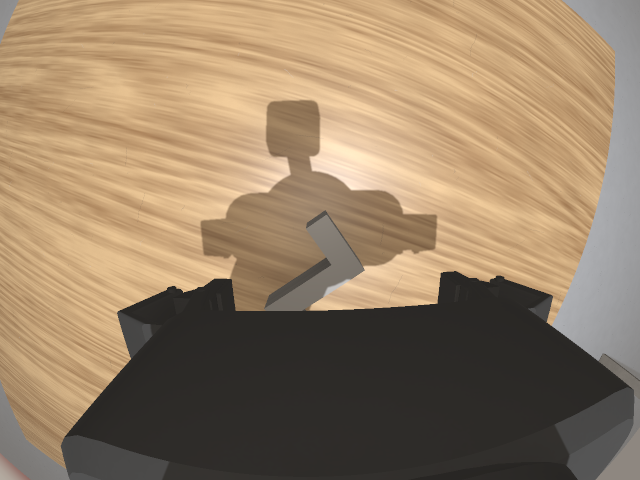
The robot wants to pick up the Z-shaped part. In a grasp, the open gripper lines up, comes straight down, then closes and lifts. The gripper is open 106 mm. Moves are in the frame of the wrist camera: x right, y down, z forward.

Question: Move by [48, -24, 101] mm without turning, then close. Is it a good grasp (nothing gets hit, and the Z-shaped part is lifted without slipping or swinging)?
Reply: No.

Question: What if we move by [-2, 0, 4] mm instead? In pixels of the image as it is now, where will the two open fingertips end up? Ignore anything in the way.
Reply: [233, 299] and [432, 292]

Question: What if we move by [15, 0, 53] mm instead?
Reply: [277, 285] and [428, 279]

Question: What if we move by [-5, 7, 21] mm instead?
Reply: [236, 304] and [415, 299]

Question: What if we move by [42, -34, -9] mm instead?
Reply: [316, 233] and [512, 229]
